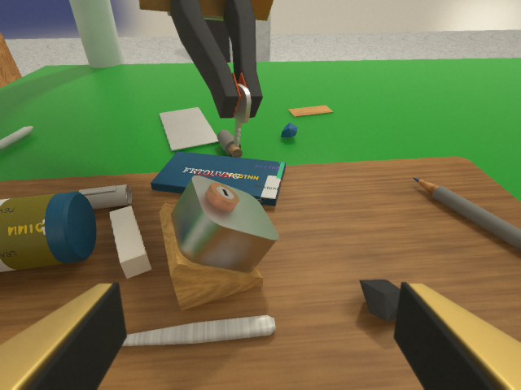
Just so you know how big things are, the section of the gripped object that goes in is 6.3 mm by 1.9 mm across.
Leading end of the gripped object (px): (236, 146)
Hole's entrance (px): (225, 192)
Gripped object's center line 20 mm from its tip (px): (239, 118)
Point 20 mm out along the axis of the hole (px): (242, 166)
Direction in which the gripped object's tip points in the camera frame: [-0.11, 0.81, 0.58]
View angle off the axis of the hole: 67°
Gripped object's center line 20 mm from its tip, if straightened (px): (252, 121)
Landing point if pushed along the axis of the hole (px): (221, 171)
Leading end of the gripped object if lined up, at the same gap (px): (243, 165)

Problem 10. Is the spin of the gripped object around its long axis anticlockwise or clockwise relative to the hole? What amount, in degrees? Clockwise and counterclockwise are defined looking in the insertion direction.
Can't tell exactly from this view: somewhere between 23° clockwise and 27° anticlockwise. I'd look again from closer, or from another side.

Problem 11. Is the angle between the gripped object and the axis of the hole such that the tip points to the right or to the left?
Right

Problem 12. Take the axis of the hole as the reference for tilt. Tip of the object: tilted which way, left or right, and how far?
24° to the right

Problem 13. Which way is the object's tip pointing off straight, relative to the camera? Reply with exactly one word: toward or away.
away

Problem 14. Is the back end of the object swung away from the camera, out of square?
No

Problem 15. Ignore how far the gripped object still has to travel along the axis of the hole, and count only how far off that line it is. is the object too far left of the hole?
yes

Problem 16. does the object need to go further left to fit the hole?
no

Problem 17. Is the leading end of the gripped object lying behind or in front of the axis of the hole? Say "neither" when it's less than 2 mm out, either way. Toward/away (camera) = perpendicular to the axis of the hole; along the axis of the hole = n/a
Behind

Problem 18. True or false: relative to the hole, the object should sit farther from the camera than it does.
False

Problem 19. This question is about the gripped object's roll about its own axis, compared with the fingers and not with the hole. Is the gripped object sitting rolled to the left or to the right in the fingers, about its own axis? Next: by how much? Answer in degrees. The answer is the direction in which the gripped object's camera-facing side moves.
Hard to tell from this view: somewhere between 28° left and 22° right. I'd look again from closer, or from another side.
